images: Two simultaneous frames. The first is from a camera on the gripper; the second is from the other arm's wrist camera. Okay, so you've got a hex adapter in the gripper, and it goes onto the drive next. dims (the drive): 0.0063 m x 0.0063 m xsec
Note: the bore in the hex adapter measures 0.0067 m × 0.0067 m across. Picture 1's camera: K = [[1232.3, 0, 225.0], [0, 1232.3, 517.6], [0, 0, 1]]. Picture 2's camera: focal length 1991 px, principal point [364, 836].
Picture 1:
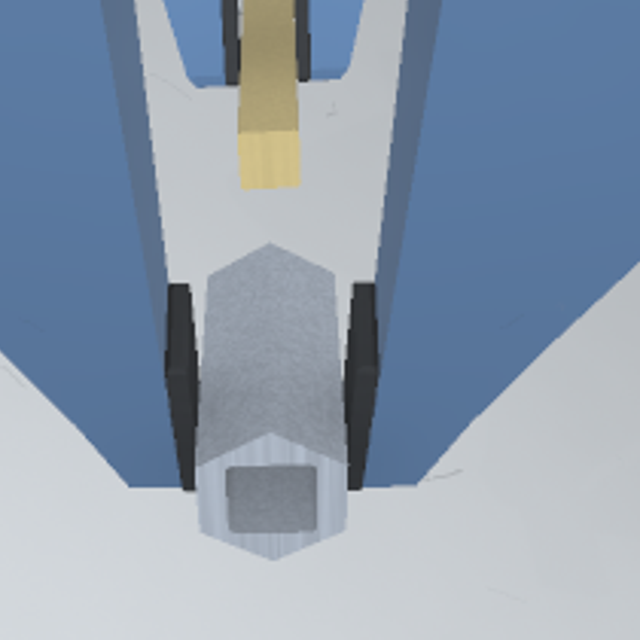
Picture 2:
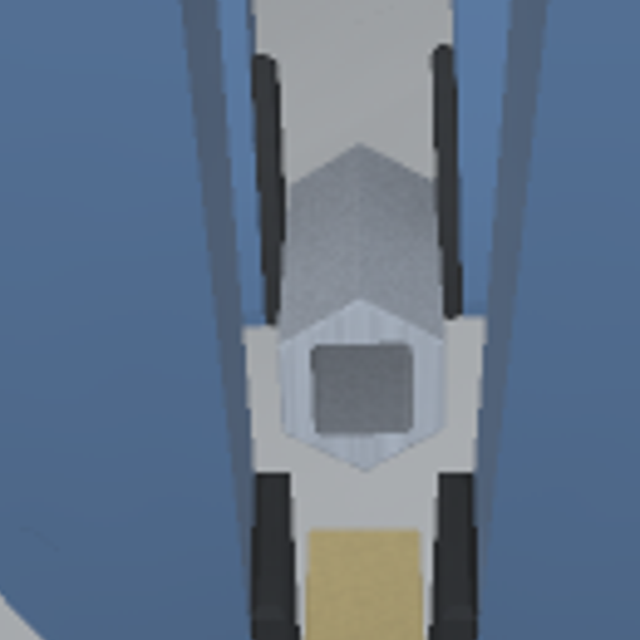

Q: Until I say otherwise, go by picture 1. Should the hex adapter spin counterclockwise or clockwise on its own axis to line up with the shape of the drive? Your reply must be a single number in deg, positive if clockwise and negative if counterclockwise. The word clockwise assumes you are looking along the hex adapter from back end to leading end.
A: -1.7
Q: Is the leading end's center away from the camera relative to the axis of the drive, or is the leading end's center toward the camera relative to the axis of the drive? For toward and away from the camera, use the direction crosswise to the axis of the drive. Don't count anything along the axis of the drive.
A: Away
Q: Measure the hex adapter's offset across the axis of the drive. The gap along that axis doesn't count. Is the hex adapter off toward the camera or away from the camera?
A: away from the camera
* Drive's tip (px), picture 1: [269, 160]
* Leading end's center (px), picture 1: [271, 303]
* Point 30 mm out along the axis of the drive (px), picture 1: [269, 324]
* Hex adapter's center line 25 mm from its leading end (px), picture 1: [271, 488]
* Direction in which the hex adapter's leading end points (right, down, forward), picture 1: [0.03, -0.68, 0.73]
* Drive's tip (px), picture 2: [364, 576]
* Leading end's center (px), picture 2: [362, 390]
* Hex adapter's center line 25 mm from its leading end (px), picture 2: [362, 231]
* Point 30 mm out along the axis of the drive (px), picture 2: [364, 333]
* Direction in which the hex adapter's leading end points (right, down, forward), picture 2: [0.00, 0.65, -0.76]
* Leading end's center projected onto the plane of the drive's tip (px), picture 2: [362, 597]
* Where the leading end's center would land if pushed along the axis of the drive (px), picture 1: [271, 173]
